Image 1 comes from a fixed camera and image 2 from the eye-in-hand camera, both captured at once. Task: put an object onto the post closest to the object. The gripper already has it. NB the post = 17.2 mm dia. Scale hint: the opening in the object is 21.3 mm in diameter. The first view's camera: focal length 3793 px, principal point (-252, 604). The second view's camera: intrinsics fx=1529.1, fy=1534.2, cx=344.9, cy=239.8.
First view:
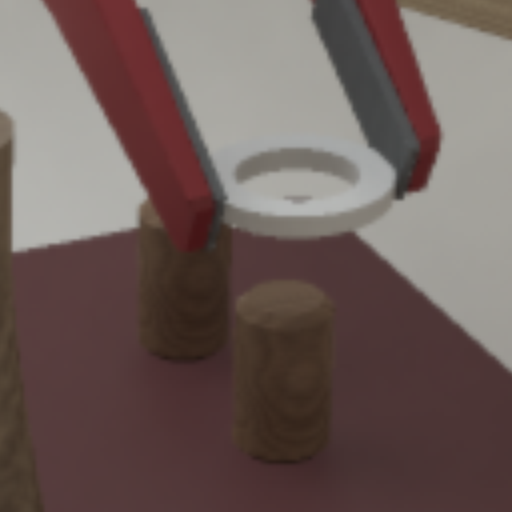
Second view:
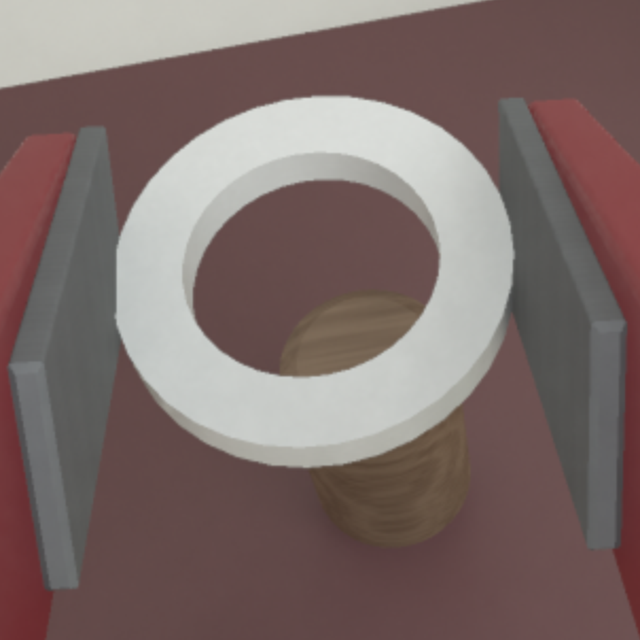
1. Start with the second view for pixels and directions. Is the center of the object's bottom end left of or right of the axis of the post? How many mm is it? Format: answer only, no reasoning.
Left, 2.6 mm
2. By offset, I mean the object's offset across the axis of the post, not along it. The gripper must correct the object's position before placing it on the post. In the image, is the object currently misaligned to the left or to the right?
To the left
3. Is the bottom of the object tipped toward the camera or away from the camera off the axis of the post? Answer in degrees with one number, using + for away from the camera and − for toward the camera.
0
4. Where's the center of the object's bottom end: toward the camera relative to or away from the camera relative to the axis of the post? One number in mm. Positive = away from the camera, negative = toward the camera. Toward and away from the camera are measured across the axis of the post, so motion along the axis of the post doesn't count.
-1.6
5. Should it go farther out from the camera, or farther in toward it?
Farther out from the camera, 1.6 mm.
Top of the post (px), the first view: (285, 296)
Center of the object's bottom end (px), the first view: (296, 196)
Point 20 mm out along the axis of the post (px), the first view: (288, 191)
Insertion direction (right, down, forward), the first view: [0.05, 0.85, 0.52]
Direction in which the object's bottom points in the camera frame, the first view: [0.05, 0.85, 0.52]
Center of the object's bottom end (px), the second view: (317, 285)
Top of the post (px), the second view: (365, 358)
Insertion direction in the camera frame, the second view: [0.12, 0.52, 0.85]
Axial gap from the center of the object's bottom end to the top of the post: 17.9 mm
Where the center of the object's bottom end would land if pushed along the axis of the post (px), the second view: (342, 379)
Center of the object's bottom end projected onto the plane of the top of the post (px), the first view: (293, 290)
